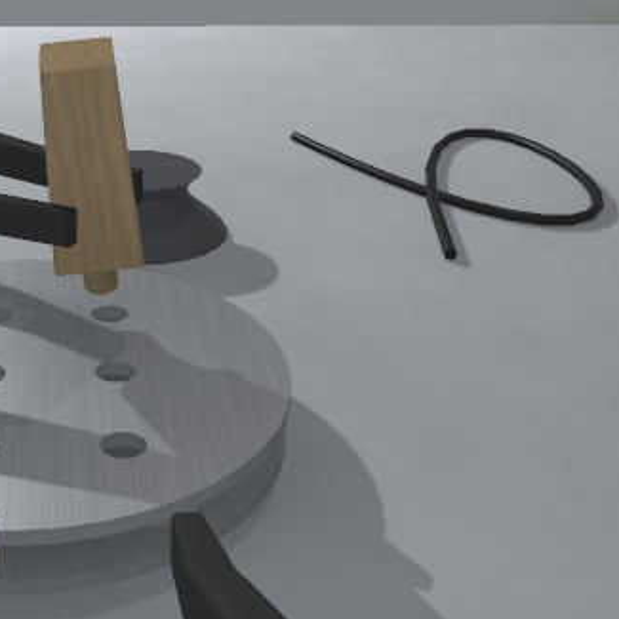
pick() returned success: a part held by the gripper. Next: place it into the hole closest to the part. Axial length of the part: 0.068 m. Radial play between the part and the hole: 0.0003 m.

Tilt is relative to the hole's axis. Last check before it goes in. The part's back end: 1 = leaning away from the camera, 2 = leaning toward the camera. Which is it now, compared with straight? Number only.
2
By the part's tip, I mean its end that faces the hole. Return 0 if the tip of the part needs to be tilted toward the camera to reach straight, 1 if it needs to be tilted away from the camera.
0
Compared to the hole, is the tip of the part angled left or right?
Right.
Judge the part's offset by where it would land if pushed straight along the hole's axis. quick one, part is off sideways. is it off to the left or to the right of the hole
to the left
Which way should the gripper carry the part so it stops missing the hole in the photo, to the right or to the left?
It should carry it to the right.
